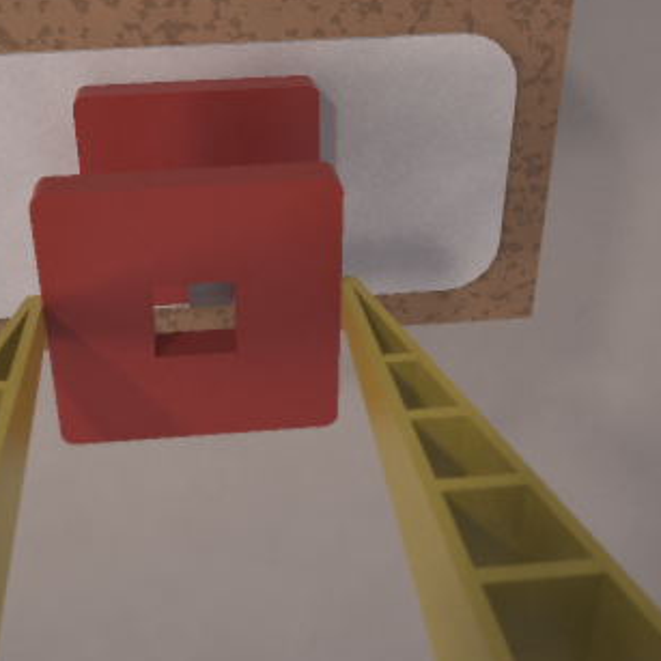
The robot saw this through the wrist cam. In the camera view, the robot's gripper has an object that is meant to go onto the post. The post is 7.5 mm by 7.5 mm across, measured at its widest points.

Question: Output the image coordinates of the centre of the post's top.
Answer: (209, 288)

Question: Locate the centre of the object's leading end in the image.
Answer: (193, 297)

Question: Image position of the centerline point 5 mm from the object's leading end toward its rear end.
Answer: (194, 313)

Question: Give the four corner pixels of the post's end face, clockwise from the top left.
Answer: (186, 270), (230, 267), (232, 305), (189, 308)

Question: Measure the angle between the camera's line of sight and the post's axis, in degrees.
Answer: 31.3 deg

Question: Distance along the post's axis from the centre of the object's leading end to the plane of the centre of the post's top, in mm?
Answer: 2.2 mm

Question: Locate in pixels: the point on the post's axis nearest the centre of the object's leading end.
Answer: (210, 294)

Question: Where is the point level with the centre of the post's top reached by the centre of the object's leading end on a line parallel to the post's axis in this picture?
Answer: (193, 290)

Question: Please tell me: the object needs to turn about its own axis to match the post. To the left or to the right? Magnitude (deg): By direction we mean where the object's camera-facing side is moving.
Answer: 0.0 deg

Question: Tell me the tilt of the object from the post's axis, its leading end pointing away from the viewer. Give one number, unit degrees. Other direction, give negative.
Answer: -0.3
